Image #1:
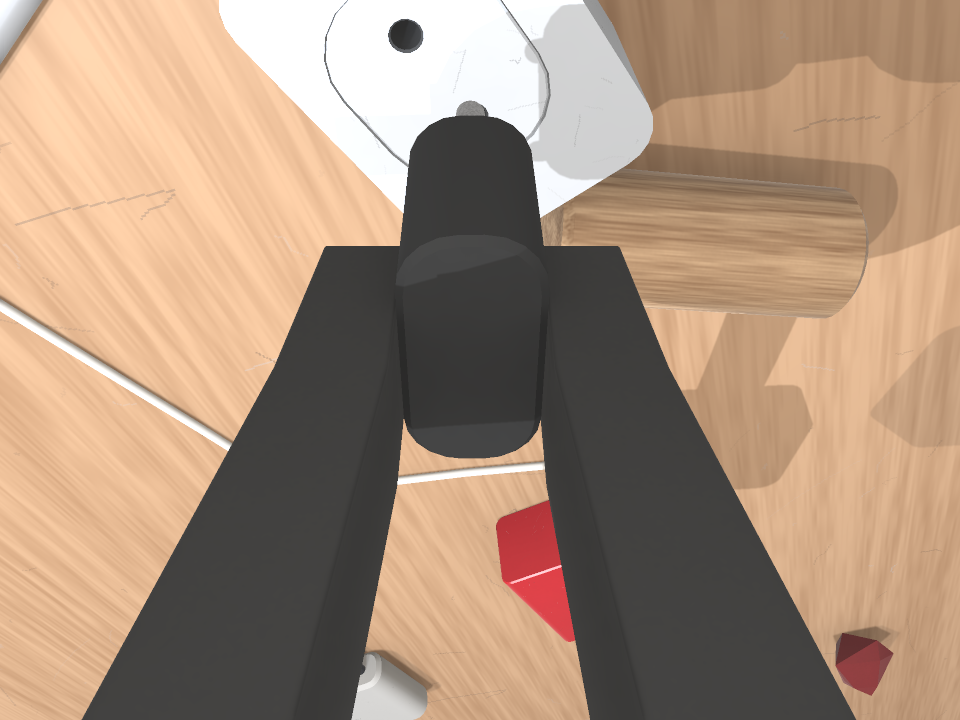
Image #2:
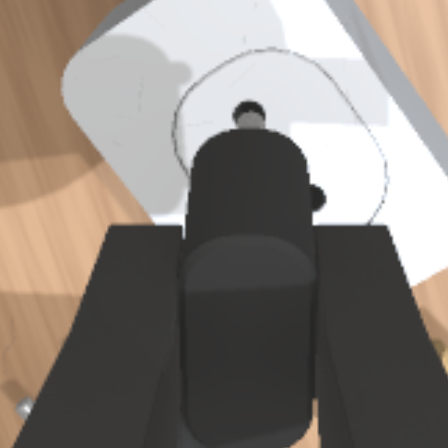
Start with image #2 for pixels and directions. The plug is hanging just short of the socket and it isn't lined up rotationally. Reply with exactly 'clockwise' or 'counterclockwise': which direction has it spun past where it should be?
clockwise
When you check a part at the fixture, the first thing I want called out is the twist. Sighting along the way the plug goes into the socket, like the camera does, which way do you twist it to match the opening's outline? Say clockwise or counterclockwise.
counterclockwise
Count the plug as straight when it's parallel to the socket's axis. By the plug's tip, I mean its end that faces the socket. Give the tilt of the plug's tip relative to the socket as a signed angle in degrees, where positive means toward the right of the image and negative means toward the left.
-5°
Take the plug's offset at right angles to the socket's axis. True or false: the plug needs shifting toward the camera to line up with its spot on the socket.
False
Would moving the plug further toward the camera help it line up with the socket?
No
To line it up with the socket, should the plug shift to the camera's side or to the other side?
the other side
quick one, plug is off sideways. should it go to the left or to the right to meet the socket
to the right
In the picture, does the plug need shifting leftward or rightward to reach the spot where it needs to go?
It needs shifting rightward.
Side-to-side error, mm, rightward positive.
-4.3 mm
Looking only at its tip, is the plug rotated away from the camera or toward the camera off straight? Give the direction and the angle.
Toward the camera, 5°
